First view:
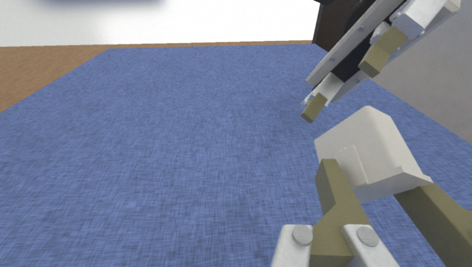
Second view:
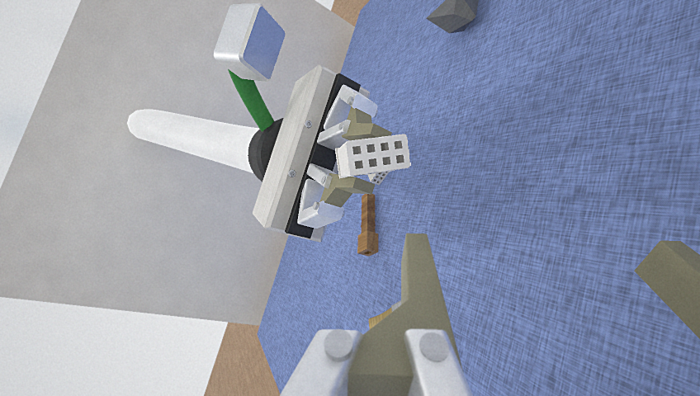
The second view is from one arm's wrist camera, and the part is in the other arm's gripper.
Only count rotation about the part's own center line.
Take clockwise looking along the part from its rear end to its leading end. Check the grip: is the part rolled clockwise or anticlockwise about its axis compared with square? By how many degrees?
clockwise, 26.6 deg
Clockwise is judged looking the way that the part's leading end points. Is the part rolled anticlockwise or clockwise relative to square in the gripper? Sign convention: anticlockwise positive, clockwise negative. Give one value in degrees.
-26.6
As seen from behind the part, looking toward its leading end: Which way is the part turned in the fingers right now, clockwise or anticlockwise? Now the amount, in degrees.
clockwise, 26.6 deg
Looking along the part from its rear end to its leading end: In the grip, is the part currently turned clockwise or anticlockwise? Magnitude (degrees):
clockwise, 26.6 deg
